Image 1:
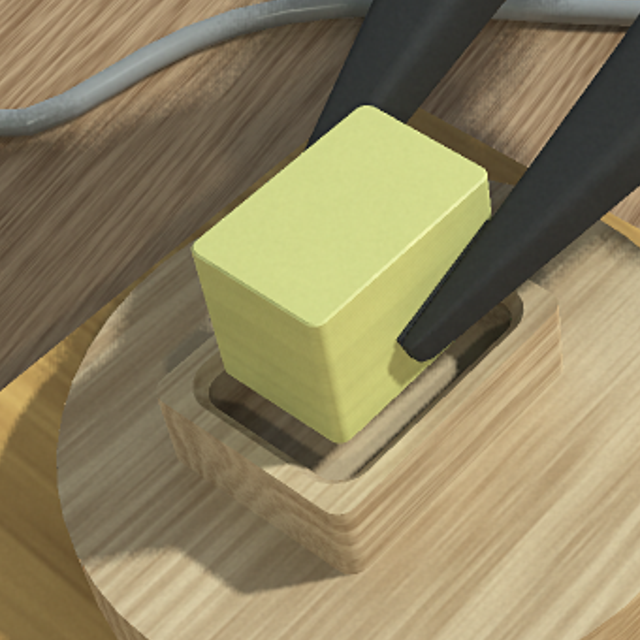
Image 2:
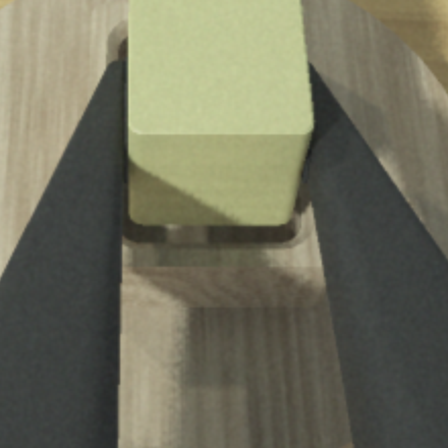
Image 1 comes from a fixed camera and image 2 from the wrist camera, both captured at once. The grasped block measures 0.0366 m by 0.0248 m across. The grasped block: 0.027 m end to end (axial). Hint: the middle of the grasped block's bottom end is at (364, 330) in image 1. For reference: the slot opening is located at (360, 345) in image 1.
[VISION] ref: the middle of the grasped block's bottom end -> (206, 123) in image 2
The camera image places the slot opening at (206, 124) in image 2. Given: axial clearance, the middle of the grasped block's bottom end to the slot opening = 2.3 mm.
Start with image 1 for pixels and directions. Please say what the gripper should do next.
It's lined up and straight, so push it straight in.
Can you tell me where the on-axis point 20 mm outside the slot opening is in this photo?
(343, 257)
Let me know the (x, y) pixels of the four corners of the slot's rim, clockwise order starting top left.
(194, 386), (380, 223), (521, 306), (338, 482)
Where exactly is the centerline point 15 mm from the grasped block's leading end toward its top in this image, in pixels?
(352, 264)
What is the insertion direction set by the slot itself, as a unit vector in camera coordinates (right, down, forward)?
[0.00, 0.65, 0.76]
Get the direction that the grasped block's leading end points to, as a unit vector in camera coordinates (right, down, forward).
[0.00, 0.65, 0.76]
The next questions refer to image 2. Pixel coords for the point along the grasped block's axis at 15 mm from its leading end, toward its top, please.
(211, 70)
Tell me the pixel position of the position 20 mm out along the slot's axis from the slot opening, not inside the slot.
(212, 52)
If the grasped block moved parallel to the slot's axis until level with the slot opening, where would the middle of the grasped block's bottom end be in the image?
(206, 131)
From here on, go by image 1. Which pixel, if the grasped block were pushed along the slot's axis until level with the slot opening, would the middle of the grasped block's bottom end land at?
(366, 340)
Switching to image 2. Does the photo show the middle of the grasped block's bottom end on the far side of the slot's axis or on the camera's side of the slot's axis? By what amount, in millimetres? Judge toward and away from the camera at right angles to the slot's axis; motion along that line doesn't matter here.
1 mm to the camera's side
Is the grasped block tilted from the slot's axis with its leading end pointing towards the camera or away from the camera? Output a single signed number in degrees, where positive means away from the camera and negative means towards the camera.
0
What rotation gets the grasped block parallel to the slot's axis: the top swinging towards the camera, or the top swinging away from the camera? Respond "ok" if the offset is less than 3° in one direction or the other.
ok
